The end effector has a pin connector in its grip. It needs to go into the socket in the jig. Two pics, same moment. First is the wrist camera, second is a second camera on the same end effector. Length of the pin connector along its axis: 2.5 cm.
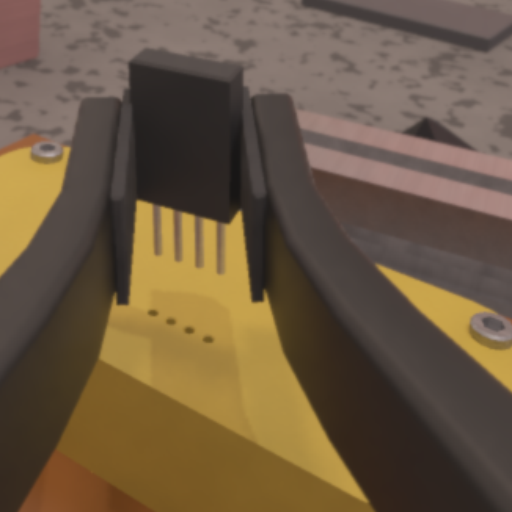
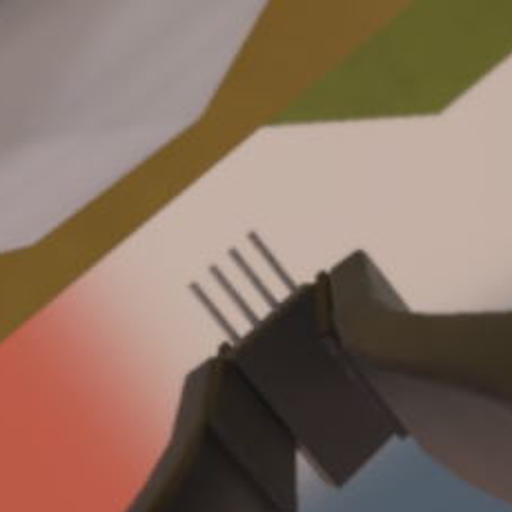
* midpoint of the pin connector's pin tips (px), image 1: (189, 262)
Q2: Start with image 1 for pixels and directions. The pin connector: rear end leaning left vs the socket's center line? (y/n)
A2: yes
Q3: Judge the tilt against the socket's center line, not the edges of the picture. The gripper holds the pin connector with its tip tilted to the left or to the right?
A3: The tip is tilted to the right.
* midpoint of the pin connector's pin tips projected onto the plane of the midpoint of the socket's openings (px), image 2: (165, 177)
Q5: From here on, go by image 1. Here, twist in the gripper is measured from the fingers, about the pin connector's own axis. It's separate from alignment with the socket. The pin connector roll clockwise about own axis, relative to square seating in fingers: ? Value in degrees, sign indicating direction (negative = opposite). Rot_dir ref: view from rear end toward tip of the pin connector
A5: 25.8
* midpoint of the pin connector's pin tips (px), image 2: (220, 257)
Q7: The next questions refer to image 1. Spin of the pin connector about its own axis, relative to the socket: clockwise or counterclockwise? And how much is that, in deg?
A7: counterclockwise, 7.9 degrees
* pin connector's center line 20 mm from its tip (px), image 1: (185, 102)
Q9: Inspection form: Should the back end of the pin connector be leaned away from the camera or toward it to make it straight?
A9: The back end should be leaned 6.6° away from the camera.
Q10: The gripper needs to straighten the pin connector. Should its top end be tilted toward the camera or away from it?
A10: away
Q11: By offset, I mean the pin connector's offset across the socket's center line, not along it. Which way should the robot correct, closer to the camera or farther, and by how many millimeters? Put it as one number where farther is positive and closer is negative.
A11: +2 mm
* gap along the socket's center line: 10 mm
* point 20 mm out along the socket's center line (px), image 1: (193, 166)
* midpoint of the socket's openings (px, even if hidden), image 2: (168, 169)
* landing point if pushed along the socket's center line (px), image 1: (182, 337)
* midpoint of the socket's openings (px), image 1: (180, 325)
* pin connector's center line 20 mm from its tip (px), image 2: (345, 414)
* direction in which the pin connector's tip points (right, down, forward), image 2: [-0.61, -0.78, -0.15]
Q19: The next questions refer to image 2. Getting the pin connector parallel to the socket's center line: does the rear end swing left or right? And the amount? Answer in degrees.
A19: left, 4.2 degrees
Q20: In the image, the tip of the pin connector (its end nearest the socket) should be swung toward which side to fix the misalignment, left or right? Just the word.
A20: right
